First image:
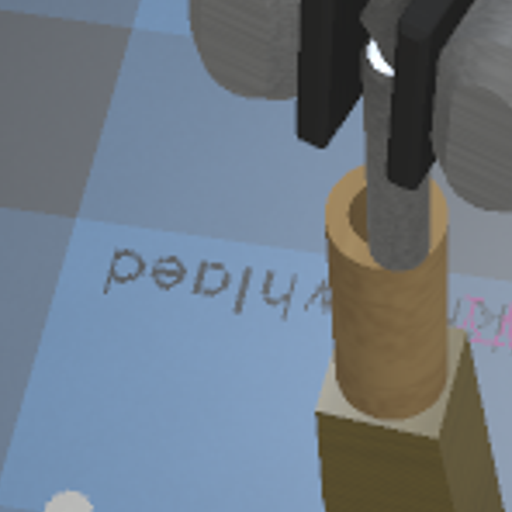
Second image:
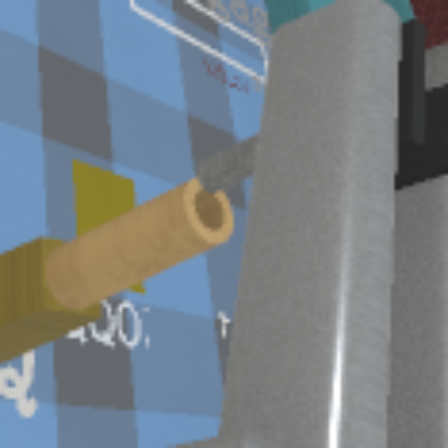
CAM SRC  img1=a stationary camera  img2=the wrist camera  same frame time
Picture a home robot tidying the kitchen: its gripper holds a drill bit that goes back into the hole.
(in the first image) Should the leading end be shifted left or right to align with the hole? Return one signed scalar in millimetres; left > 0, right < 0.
0.8

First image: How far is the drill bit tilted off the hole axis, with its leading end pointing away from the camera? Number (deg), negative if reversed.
-1

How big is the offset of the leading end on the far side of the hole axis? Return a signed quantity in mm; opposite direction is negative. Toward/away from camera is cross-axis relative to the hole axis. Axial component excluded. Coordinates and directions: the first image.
-3.5

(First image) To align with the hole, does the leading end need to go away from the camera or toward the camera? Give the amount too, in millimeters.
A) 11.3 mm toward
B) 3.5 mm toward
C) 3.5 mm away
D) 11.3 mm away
C
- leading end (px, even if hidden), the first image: (399, 247)
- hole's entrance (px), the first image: (386, 214)
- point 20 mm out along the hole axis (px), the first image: (381, 59)
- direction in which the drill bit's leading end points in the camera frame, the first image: [-0.08, 0.37, 0.92]
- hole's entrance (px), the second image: (209, 209)
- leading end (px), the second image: (206, 178)
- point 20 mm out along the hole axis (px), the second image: (339, 145)
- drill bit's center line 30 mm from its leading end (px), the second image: (409, 80)
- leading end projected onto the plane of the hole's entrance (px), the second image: (196, 183)
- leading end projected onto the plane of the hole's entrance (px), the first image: (399, 258)
